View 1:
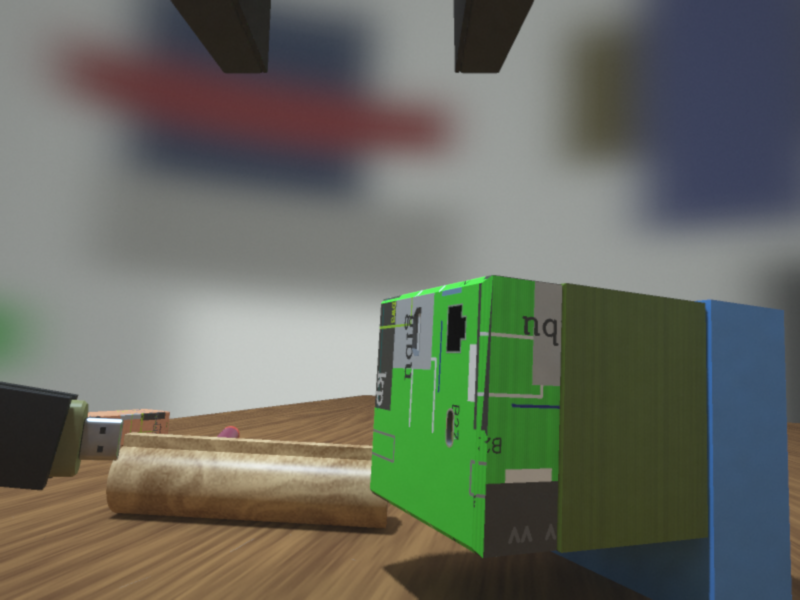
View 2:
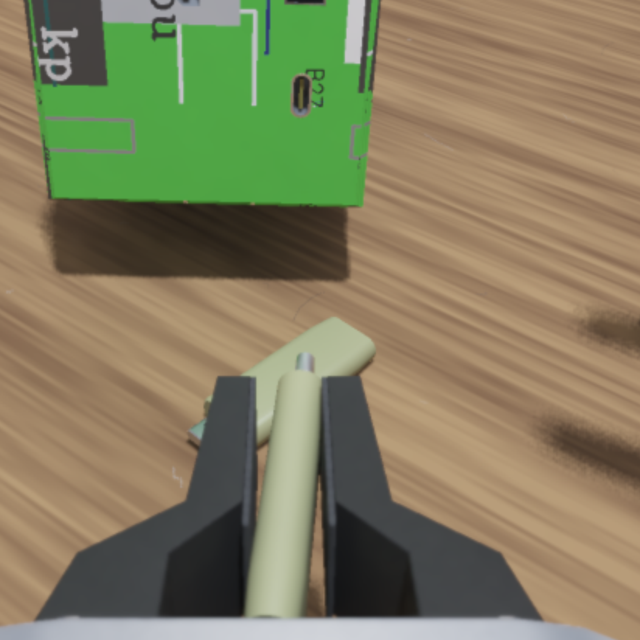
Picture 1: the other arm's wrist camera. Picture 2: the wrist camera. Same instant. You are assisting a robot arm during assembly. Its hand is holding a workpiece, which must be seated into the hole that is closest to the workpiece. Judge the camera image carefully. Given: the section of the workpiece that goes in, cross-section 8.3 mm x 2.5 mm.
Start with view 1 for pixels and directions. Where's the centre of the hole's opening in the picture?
(449, 427)
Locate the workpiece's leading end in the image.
(120, 439)
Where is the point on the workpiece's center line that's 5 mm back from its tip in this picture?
(93, 438)
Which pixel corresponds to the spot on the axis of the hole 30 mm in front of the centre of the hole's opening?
(340, 426)
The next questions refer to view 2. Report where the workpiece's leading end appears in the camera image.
(305, 373)
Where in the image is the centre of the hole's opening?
(301, 95)
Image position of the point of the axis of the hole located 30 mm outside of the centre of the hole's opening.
(302, 176)
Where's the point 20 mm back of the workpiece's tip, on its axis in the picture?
(292, 482)
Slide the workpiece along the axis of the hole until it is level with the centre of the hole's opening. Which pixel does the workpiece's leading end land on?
(300, 108)
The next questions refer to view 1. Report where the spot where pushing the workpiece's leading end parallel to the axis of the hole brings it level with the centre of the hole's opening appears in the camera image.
(449, 439)
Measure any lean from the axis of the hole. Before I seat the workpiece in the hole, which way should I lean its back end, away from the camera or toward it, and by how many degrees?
Toward the camera, by 5 degrees.
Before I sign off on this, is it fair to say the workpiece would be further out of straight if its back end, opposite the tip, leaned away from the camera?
Yes
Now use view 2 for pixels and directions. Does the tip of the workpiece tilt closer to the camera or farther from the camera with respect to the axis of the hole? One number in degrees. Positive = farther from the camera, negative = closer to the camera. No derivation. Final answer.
2
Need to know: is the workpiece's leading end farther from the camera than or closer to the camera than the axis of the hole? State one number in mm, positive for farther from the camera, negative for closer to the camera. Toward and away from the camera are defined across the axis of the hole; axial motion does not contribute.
3.0
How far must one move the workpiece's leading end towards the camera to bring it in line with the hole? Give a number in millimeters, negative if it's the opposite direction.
3.0
